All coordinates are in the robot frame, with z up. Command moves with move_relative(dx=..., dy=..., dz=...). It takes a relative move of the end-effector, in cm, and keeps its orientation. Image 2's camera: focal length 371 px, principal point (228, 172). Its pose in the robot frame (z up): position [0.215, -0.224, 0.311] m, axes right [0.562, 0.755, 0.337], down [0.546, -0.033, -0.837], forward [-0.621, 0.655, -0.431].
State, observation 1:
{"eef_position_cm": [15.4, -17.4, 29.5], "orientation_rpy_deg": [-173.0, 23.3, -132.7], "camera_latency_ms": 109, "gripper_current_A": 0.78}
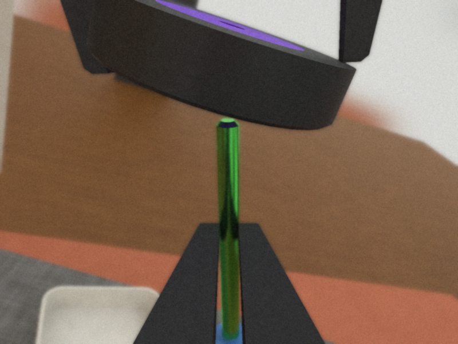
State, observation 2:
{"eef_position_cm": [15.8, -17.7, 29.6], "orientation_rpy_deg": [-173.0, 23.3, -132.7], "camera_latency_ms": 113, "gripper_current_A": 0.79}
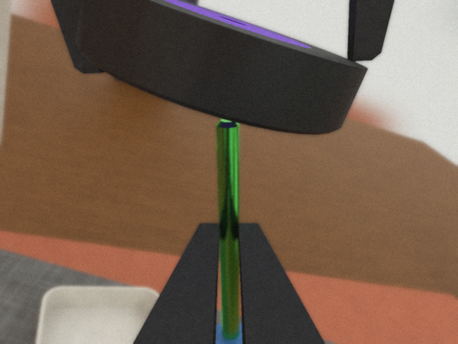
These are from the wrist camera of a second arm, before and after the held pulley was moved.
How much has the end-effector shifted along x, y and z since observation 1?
[0.4, -0.3, 0.1]
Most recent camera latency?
113 ms
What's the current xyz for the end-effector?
[15.8, -17.7, 29.6]
